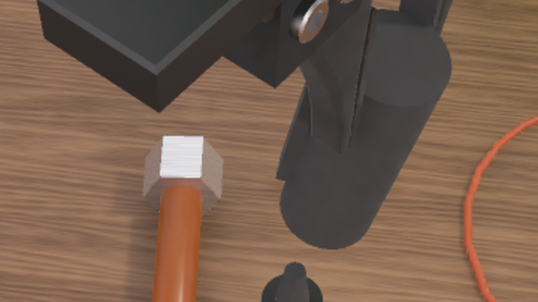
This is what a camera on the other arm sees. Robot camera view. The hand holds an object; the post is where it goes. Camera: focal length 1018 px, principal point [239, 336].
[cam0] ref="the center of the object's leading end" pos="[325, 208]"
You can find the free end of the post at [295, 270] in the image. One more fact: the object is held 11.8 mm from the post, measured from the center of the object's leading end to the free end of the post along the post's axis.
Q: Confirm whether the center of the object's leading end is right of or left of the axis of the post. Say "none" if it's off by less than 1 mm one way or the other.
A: right

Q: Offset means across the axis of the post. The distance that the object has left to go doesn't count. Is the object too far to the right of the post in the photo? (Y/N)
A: Y

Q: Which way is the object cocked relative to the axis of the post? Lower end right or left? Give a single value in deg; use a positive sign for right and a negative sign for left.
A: -9

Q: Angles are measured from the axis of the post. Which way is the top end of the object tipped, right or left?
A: It's tipped right.

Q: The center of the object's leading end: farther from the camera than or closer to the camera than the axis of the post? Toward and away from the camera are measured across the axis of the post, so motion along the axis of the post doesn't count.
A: farther

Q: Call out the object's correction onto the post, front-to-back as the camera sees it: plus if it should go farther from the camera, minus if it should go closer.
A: -7.2 mm

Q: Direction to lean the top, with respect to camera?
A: Away from the camera.
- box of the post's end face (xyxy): [284, 261, 305, 280]
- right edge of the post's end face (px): [305, 272]
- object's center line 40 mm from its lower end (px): [384, 77]
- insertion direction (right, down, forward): [-0.01, 0.49, 0.87]
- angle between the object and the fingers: 9°
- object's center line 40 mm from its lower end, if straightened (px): [346, 56]
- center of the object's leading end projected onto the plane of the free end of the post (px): [321, 243]
